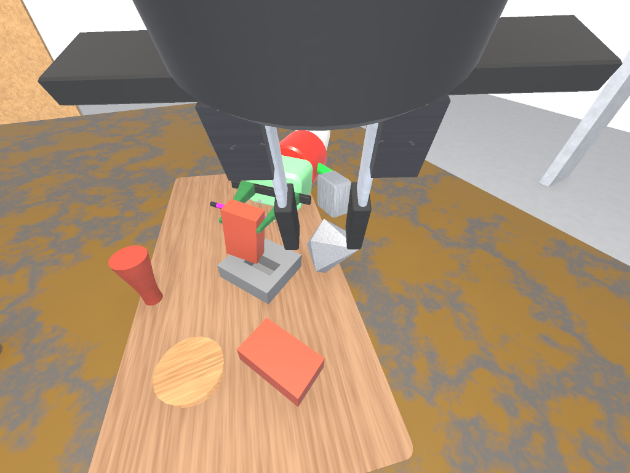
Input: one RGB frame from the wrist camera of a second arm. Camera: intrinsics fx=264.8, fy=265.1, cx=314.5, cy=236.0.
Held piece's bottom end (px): [245, 252]
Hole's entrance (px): [262, 263]
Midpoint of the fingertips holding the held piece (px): [238, 226]
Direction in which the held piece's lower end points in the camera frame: [-0.15, 0.69, 0.71]
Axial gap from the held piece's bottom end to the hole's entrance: 3 mm
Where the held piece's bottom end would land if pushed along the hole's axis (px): [246, 254]
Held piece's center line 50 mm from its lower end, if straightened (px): [239, 218]

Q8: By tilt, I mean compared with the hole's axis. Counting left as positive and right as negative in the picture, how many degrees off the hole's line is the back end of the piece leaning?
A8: -5°

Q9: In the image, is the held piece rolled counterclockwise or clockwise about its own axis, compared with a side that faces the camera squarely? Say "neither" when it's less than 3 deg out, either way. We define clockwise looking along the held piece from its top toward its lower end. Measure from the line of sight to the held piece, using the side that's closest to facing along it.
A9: Clockwise

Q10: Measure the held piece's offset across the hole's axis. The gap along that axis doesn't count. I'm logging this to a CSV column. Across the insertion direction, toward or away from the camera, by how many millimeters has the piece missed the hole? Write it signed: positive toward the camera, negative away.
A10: -18

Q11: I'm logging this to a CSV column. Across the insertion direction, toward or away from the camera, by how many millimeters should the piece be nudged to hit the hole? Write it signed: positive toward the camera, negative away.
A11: 18

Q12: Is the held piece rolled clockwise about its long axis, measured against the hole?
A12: No

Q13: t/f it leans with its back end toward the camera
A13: true
